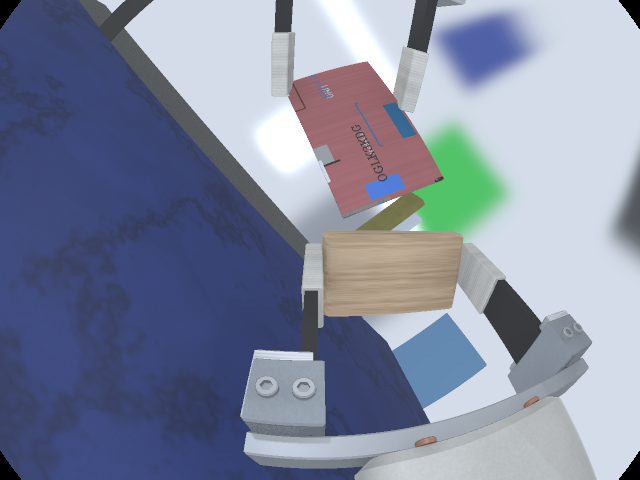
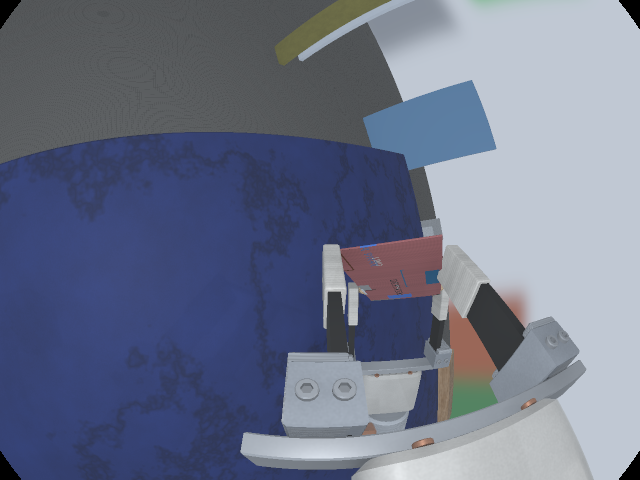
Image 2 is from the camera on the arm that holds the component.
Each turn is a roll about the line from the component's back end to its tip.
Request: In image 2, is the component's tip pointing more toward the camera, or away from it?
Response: away
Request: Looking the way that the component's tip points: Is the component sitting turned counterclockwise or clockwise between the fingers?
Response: clockwise
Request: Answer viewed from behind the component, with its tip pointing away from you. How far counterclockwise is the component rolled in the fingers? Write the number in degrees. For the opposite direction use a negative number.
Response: -6.3
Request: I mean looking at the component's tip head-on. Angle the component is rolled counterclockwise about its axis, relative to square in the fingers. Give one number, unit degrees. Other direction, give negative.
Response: 6.3
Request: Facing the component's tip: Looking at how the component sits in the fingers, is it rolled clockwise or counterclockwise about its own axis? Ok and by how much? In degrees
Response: counterclockwise, 6.3°
